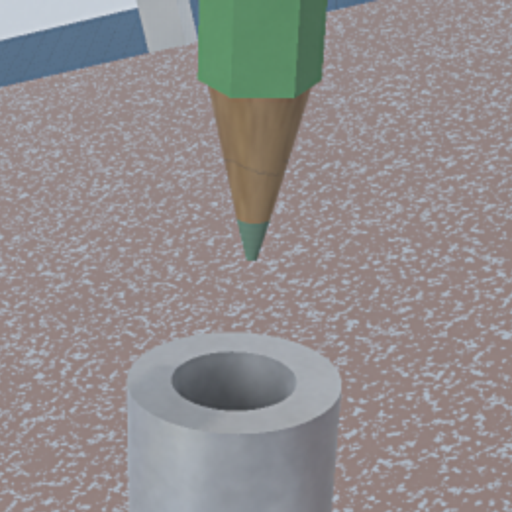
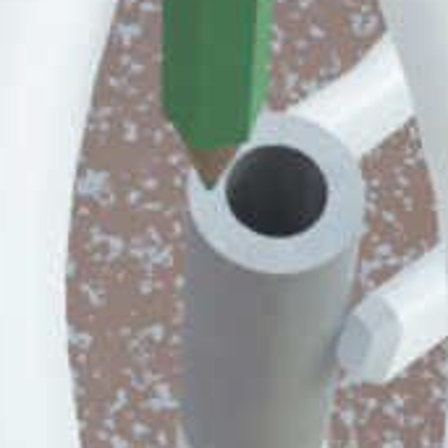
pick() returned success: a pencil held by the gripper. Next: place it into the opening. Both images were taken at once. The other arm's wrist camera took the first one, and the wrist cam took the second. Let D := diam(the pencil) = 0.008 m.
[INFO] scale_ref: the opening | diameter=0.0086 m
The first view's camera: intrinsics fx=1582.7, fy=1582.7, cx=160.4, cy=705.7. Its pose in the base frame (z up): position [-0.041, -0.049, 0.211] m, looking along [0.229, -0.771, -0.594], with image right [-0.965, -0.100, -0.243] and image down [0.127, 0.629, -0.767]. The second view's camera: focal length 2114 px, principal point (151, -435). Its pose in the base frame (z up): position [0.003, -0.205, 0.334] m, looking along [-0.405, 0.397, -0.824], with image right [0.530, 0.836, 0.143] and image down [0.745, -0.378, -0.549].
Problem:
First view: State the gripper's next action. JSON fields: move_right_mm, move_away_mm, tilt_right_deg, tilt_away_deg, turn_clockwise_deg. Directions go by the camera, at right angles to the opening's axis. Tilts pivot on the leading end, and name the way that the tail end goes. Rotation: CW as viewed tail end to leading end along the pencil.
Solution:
{"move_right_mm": -0.9, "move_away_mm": -6.4, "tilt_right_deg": 0, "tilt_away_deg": 0, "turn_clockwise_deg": 0}
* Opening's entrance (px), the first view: (234, 380)
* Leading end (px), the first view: (251, 258)
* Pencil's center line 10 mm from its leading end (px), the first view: (258, 112)
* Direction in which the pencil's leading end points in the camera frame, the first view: [-0.01, 0.78, 0.63]
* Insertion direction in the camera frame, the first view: [0.00, 0.77, 0.63]
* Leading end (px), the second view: (209, 187)
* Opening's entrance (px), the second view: (276, 190)
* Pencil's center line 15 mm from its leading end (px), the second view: (214, 85)
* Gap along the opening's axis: 6 mm
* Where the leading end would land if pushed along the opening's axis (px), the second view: (207, 223)
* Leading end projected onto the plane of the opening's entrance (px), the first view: (248, 338)
